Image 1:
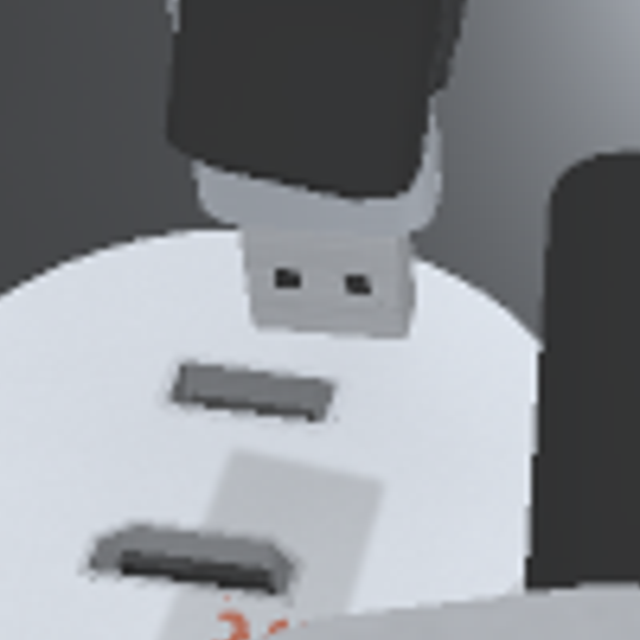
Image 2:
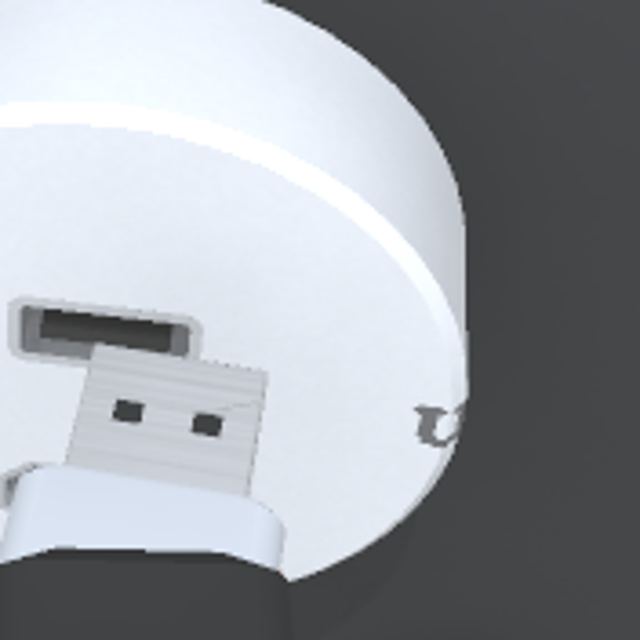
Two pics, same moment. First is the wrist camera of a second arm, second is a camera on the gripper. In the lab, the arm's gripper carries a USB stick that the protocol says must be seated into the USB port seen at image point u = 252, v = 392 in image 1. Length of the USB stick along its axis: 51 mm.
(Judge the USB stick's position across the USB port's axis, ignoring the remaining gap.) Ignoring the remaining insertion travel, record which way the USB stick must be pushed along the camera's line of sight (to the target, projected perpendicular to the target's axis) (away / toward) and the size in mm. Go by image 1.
Toward, 1.7 mm
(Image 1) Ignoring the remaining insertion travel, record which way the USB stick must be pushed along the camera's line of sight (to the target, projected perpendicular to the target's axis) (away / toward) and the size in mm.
Toward, 1.7 mm
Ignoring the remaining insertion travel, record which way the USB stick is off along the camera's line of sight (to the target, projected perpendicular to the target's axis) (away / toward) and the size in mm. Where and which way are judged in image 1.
Away, 1.7 mm
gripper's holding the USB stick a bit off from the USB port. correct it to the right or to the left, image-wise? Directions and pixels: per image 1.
to the left
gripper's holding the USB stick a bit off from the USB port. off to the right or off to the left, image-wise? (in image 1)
to the right
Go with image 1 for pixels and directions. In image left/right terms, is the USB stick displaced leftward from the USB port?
No
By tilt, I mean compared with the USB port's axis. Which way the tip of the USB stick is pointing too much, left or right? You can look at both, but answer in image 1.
It points too much to the right.
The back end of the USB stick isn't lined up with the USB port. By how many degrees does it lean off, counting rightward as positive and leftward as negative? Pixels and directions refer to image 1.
-4°
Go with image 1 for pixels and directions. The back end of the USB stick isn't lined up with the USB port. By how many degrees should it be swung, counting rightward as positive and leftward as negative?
+4°
